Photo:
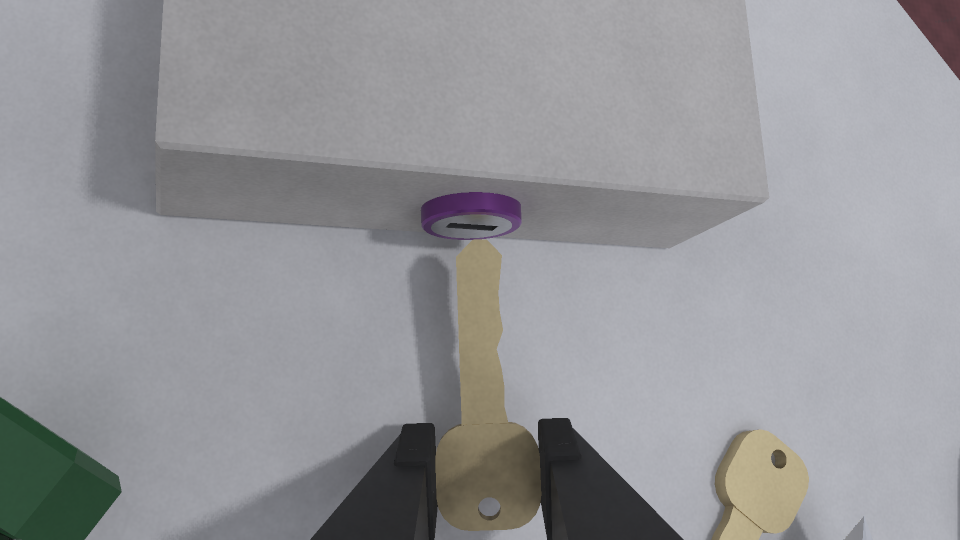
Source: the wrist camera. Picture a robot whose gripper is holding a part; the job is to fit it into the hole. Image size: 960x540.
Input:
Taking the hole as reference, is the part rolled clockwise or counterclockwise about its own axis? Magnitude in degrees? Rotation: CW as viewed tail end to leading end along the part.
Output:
counterclockwise, 20.3°
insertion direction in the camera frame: [-0.04, -0.97, 0.24]
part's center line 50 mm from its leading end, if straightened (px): x=490, y=525

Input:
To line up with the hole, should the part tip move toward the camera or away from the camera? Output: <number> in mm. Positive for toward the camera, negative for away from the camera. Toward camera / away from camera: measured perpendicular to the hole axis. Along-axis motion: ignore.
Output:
2

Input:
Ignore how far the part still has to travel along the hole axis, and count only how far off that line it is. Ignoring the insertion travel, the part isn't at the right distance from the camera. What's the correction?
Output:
Bring it closer to the camera.
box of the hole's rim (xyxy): [444, 222, 498, 230]

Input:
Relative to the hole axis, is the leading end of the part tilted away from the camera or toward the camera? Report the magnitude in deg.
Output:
toward, 9.1°

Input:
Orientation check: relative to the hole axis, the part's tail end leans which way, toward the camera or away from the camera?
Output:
away
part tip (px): x=479, y=240
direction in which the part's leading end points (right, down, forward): [-0.04, -1.00, 0.08]

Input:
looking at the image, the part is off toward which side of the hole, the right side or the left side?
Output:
the right side
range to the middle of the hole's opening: 15.7 cm
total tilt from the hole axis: 9.1°
